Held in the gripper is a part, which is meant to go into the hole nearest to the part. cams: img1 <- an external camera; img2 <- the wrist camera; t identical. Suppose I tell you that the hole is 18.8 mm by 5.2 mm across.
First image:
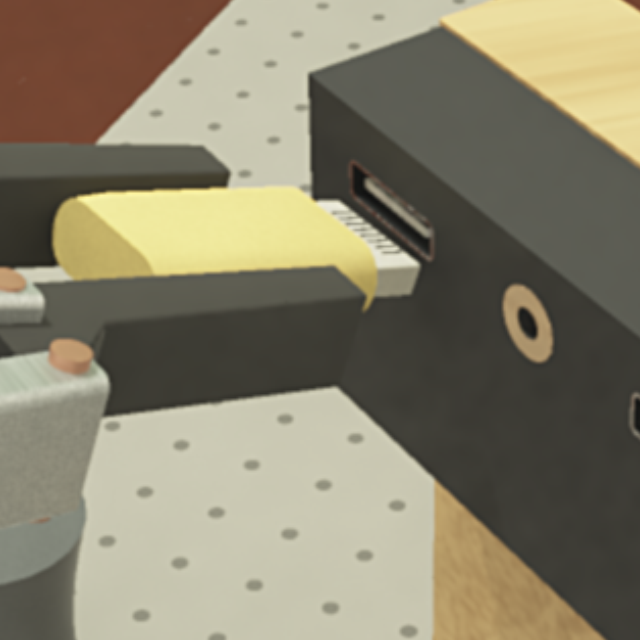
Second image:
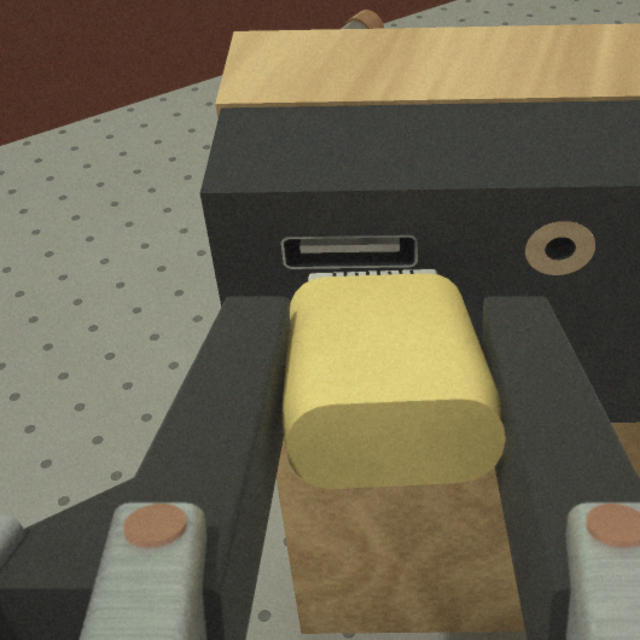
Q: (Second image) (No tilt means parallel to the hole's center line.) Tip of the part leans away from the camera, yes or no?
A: Yes
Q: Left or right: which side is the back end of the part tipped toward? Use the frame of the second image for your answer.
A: Right
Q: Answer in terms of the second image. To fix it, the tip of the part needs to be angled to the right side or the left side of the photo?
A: It needs to be angled to the right side.
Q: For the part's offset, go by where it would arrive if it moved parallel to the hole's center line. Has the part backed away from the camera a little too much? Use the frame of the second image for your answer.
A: Yes
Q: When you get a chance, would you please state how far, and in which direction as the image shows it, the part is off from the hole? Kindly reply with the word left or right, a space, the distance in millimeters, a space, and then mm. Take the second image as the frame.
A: right 3.5 mm
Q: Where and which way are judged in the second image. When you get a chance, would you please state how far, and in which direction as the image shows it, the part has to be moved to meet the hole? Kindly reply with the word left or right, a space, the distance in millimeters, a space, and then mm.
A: left 3.5 mm
